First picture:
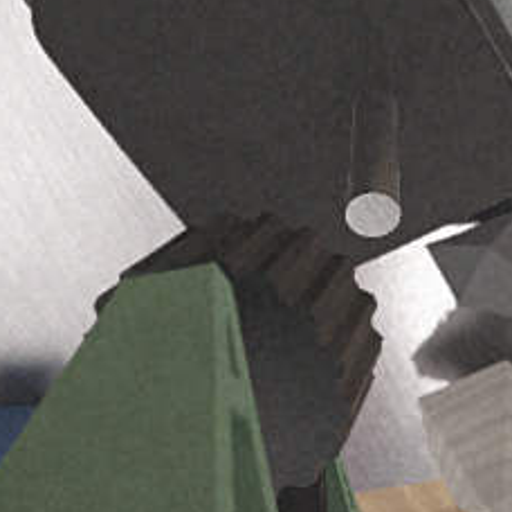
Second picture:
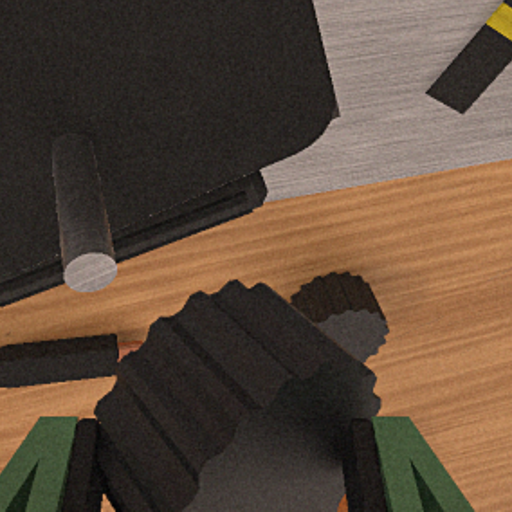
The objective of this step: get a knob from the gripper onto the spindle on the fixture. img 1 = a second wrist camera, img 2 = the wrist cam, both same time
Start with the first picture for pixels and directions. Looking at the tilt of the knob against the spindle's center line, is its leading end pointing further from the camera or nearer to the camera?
Further
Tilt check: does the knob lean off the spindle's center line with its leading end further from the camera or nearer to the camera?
Further
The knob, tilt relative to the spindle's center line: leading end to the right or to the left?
Right
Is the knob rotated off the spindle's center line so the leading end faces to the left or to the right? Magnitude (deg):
13 degrees right
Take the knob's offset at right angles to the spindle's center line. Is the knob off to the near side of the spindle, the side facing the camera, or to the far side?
near
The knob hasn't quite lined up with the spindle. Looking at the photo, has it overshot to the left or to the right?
It has overshot to the left.
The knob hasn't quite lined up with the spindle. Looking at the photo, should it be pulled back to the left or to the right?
It should be pulled back to the right.
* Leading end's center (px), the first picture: x=259, y=327
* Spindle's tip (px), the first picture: x=373, y=215
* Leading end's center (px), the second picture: x=199, y=389
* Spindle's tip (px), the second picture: x=90, y=272
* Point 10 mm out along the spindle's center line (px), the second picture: x=98, y=327
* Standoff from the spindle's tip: 29 mm
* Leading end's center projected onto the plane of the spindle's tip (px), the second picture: x=150, y=212
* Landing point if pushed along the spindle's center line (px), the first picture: x=290, y=174
